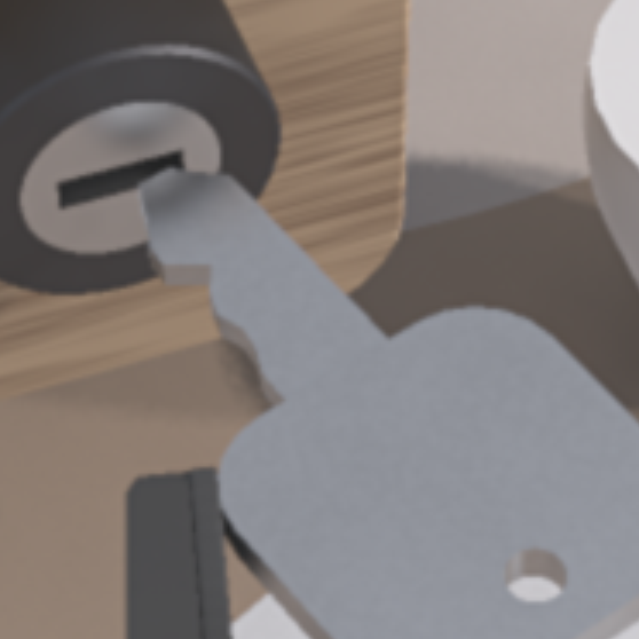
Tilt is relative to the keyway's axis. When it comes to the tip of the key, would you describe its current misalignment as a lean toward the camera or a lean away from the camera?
Toward

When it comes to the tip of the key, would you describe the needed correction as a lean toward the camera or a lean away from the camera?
Away

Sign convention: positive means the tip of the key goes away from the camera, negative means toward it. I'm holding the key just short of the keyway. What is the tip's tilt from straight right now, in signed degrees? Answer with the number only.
-4

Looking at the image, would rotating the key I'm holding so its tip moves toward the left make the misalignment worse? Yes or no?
Yes

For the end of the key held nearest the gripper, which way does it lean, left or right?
right

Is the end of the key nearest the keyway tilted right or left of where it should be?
left

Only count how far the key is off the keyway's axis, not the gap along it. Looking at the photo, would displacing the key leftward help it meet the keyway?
Yes

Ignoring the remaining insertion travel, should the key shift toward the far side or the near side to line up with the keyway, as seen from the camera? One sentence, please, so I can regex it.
It should shift toward the far side.

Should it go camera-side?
No.
